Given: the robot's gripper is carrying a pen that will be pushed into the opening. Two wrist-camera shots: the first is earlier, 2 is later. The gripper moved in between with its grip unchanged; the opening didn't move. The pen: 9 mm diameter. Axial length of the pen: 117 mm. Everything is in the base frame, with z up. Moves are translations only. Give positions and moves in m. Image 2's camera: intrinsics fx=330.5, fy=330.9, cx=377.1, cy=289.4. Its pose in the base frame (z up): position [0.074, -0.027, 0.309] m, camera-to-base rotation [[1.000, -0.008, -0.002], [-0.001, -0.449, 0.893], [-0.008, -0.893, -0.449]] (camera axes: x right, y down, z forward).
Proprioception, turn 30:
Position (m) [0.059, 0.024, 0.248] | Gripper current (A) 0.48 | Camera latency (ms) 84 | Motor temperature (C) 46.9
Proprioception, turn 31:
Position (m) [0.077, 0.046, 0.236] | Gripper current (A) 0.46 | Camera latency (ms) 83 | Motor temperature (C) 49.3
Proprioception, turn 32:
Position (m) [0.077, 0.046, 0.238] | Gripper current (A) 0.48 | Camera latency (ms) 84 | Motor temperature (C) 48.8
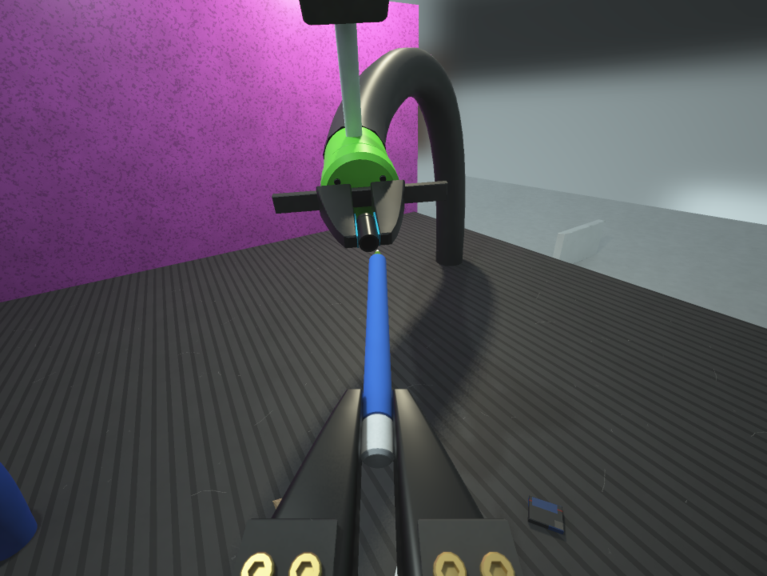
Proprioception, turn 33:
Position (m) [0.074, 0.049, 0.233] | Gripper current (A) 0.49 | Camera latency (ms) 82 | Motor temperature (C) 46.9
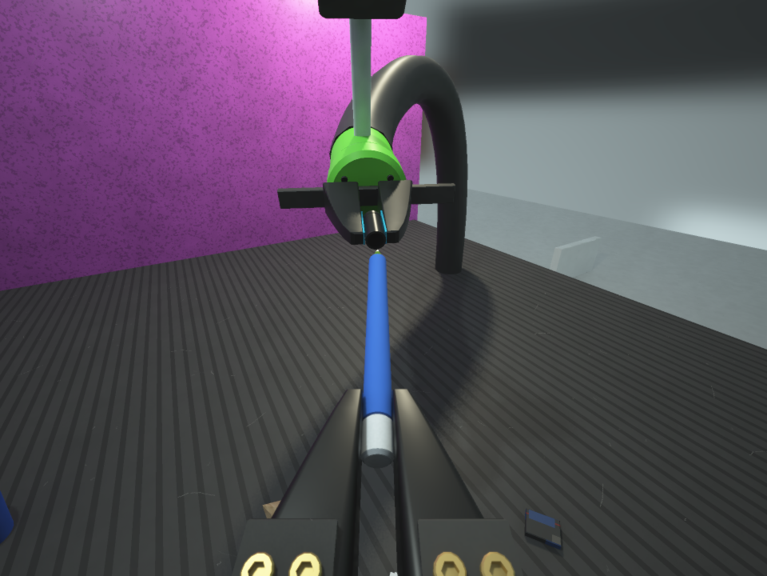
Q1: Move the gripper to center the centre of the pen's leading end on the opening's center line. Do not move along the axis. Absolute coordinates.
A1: [0.074, 0.049, 0.233]

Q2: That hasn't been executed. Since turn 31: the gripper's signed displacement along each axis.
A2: [-0.003, 0.003, -0.003]

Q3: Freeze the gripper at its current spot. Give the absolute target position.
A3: [0.074, 0.049, 0.233]
